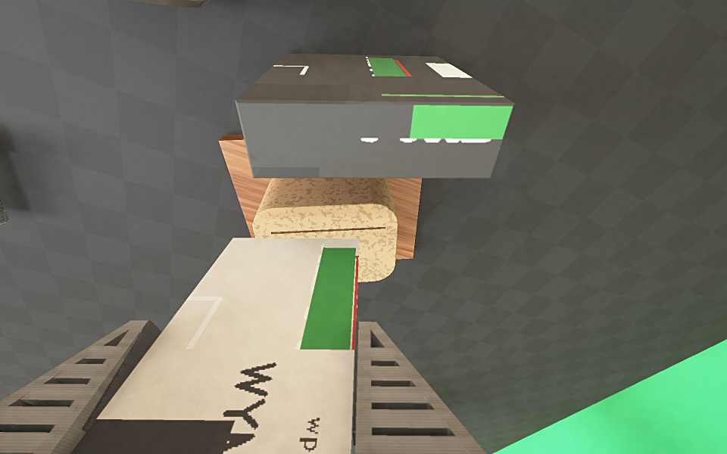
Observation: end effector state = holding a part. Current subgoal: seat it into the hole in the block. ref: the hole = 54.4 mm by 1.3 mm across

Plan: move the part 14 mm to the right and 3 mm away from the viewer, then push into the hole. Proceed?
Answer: No. Swing the part's tail end 5° to the right and 7° away from the viewer, pivoting on its leading end. Then make that move, and guide it straight in.
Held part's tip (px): (296, 238)
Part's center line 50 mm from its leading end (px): (258, 333)
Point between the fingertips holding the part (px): (258, 331)
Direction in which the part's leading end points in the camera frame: [0.01, -0.50, 0.87]
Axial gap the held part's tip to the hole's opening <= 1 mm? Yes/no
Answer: No
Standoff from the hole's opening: 12 mm
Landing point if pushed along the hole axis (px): (300, 221)
